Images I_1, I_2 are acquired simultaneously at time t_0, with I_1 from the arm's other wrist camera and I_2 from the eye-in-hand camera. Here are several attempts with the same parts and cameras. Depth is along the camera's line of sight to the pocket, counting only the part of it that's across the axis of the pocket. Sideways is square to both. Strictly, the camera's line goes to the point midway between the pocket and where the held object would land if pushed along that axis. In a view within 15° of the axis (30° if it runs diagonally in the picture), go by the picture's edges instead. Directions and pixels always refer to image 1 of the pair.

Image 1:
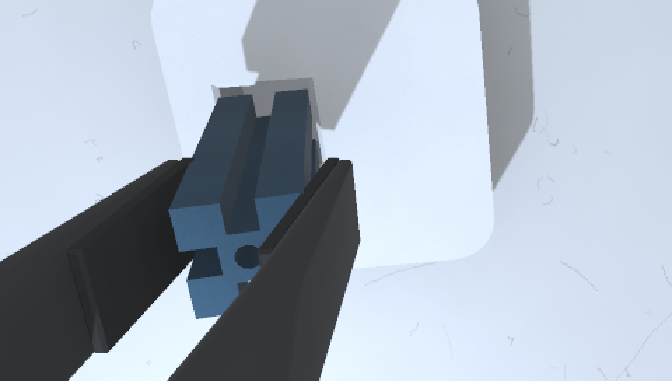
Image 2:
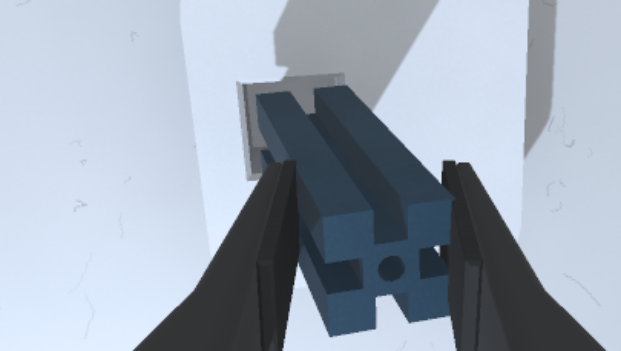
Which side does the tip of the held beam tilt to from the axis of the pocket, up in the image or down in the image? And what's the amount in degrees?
0.0°

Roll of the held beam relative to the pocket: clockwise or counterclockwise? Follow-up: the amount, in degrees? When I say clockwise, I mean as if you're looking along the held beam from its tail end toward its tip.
Clockwise, 0.6°

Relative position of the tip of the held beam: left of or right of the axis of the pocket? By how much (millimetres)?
Right, 2.0 mm

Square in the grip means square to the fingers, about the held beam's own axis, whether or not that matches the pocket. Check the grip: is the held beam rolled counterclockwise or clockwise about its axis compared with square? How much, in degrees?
Counterclockwise, 1.8°

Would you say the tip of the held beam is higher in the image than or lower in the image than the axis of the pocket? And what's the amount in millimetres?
Higher, 1.4 mm

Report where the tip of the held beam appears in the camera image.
[271, 133]

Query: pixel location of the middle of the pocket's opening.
[271, 128]

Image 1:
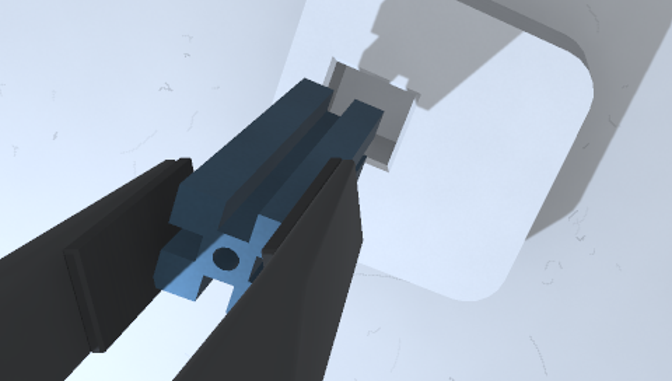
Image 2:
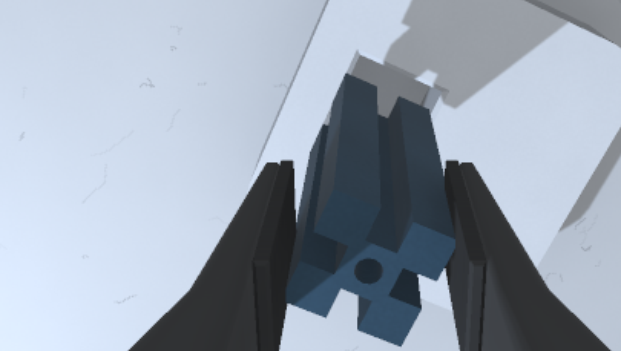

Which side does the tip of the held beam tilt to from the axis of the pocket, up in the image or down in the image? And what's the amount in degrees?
Up, 0.7°

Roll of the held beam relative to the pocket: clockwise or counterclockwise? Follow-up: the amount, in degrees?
Counterclockwise, 0.4°

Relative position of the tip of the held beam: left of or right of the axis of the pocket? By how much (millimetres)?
Left, 3.4 mm

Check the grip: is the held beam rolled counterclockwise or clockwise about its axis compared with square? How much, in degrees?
Clockwise, 24.3°

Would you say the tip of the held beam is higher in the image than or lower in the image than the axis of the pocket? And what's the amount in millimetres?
Higher, 1.5 mm

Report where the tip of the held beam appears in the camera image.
[331, 130]

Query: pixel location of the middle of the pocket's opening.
[361, 116]

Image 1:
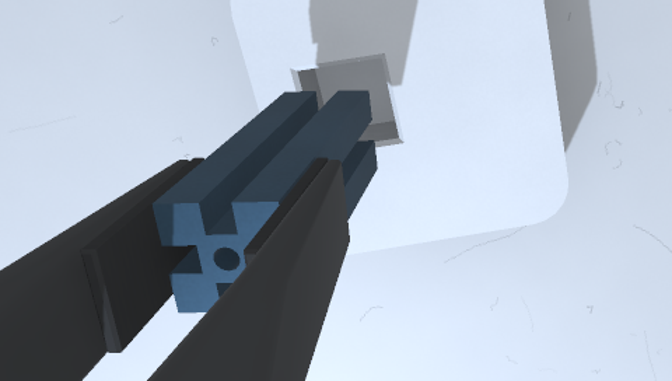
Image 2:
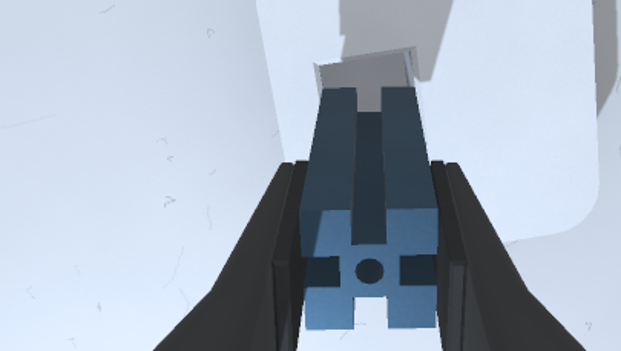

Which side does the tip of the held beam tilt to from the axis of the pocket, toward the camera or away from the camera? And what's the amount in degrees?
Toward, 4.3°

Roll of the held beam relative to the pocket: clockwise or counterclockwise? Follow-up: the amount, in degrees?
Clockwise, 6.7°

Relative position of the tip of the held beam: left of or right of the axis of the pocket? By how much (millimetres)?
Left, 0.3 mm

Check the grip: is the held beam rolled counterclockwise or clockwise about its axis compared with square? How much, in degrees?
Counterclockwise, 1.1°

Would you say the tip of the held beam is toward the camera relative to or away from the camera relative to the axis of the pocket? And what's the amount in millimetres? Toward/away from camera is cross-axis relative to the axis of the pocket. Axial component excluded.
Away, 2.8 mm

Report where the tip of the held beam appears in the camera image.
[332, 130]

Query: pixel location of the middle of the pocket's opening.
[348, 106]

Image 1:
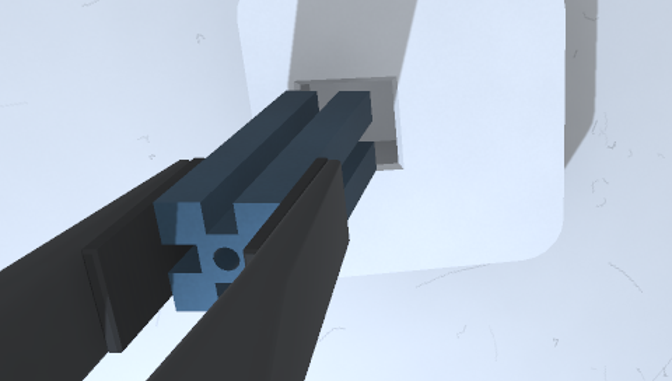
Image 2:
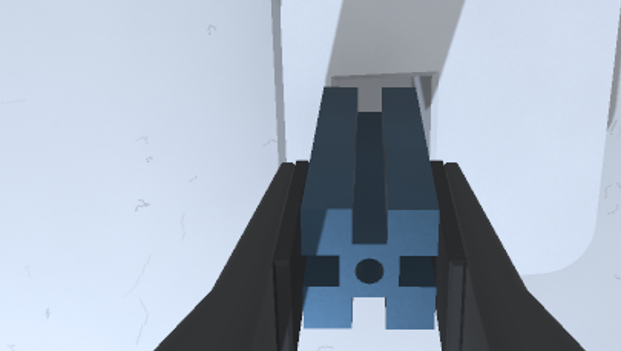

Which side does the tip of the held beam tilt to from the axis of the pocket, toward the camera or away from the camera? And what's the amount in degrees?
Toward, 3.1°

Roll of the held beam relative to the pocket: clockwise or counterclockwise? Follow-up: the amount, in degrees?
Clockwise, 0.4°

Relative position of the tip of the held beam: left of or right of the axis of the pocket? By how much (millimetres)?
Left, 4.1 mm

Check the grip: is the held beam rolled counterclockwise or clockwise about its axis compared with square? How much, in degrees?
Clockwise, 0.4°

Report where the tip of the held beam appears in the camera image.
[332, 130]

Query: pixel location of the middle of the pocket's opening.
[350, 126]
